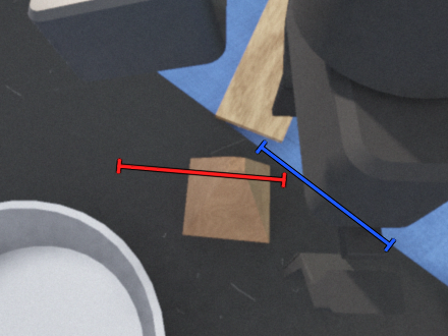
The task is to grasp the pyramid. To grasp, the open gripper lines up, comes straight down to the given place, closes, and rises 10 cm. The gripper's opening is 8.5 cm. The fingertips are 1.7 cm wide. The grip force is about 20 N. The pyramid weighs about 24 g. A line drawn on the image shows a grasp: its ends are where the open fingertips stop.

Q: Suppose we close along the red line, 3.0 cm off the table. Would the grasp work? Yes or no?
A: Yes
